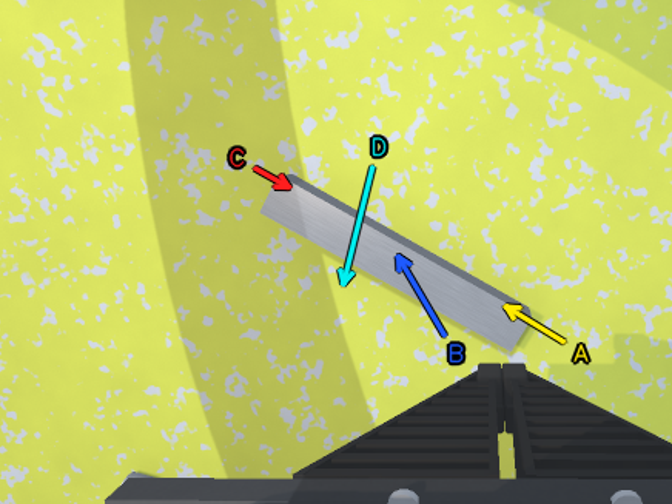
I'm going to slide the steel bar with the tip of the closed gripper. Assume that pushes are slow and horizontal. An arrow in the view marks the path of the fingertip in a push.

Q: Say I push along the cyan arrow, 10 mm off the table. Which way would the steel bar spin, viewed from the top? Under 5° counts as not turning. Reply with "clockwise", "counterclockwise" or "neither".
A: counterclockwise

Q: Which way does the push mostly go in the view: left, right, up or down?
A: down
